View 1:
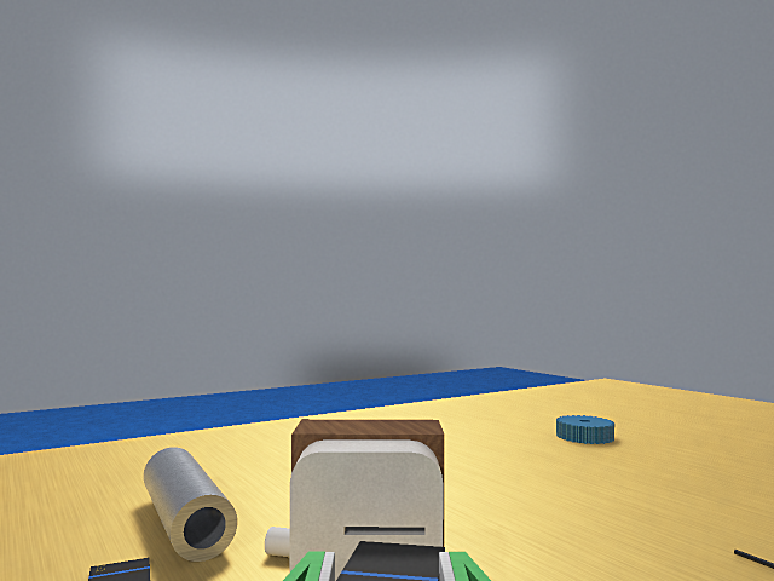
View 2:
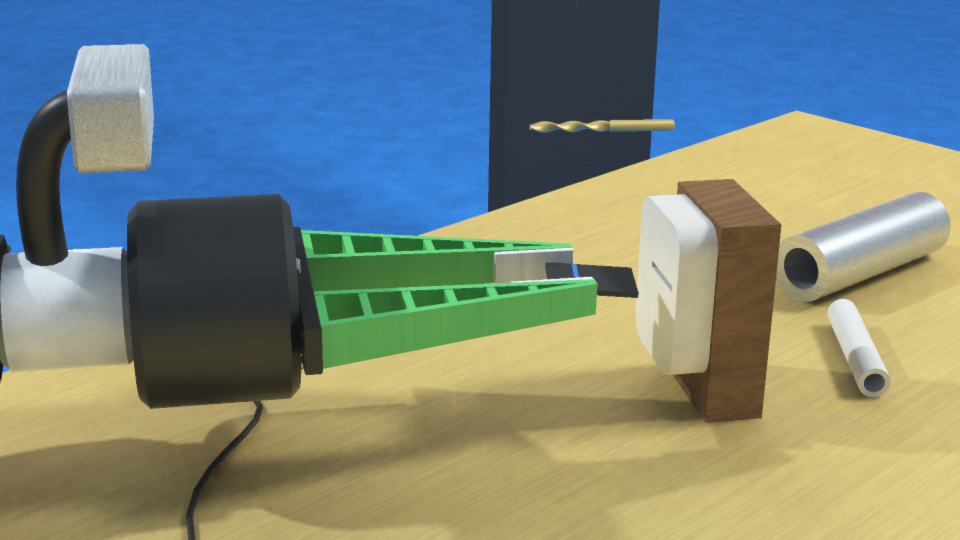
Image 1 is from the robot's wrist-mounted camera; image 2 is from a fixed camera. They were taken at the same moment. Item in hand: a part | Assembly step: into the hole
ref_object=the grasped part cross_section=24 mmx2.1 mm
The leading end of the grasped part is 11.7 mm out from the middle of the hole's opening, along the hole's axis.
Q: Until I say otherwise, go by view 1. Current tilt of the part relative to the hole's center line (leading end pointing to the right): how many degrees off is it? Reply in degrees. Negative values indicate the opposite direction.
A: 10
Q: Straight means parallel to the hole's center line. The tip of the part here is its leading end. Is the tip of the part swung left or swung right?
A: It's swung right.
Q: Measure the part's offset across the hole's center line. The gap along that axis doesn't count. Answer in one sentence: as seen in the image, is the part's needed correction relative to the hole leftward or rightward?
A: Its needed correction is leftward.
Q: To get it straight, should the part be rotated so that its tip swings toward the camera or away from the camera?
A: Toward the camera
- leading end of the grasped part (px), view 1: (402, 547)
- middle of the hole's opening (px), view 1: (384, 530)
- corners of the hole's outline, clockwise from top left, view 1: (344, 526), (425, 527), (425, 535), (344, 534)
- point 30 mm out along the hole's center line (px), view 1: (384, 580)
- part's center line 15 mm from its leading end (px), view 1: (393, 569)
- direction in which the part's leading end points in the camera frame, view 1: [0.17, 0.06, 0.98]
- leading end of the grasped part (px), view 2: (634, 282)
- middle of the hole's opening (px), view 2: (661, 275)
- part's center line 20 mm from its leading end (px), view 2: (580, 279)
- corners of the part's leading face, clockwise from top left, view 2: (631, 267), (639, 292), (638, 298), (630, 272)
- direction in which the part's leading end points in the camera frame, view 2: [1.00, 0.06, 0.04]
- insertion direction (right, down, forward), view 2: [0.98, -0.06, 0.18]
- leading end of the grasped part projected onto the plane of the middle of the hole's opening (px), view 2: (665, 280)
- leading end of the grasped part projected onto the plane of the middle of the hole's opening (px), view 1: (401, 530)
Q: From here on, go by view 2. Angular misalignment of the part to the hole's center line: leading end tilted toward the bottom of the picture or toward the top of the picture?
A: down
